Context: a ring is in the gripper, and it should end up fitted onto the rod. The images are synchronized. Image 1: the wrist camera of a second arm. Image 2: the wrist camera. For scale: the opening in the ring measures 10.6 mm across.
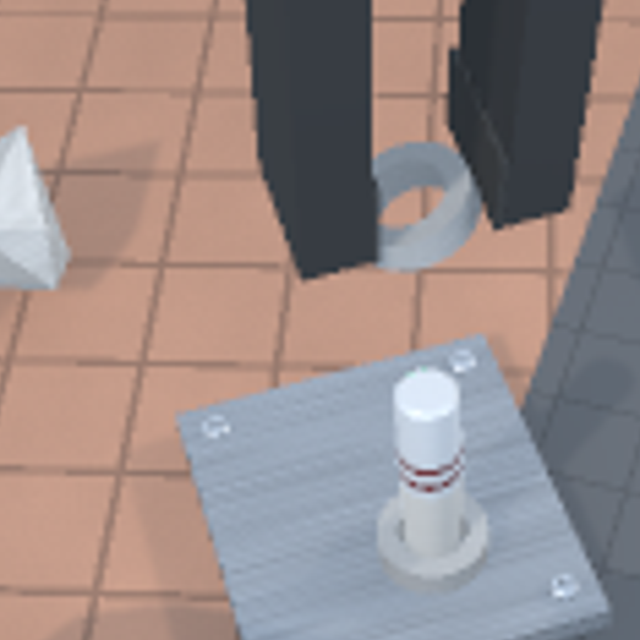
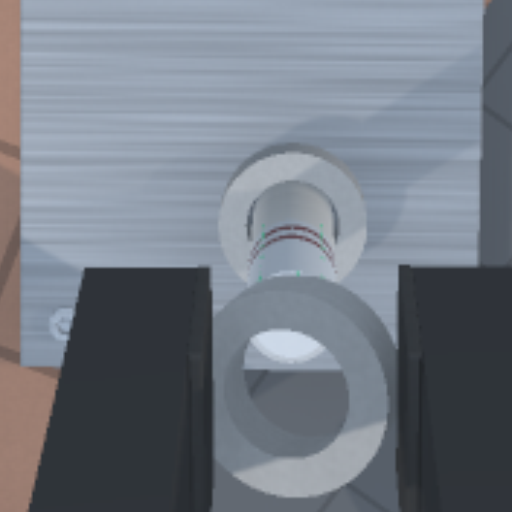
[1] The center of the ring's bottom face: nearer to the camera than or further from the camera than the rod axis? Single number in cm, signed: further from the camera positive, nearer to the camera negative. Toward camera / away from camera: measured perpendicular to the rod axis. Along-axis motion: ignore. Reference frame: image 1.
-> 0.49
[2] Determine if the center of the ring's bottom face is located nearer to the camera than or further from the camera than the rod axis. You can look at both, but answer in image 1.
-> further
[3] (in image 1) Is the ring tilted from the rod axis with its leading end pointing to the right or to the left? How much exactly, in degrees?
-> 16° right
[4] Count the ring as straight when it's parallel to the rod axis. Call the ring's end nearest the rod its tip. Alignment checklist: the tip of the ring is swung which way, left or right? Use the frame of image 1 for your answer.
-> right
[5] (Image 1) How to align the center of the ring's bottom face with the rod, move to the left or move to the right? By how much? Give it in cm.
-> 0.02 cm right
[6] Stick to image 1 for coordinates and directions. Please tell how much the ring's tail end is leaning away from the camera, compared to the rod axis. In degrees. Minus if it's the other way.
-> -4
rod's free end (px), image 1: [426, 389]
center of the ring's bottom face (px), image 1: [417, 219]
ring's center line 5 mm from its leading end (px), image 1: [405, 194]
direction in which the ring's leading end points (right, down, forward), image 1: [0.30, 0.56, 0.77]
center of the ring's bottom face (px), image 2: [303, 373]
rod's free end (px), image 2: [291, 320]
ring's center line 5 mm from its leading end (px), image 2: [286, 393]
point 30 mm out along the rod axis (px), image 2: [289, 436]
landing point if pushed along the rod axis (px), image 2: [303, 272]
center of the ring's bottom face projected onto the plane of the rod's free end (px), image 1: [424, 362]
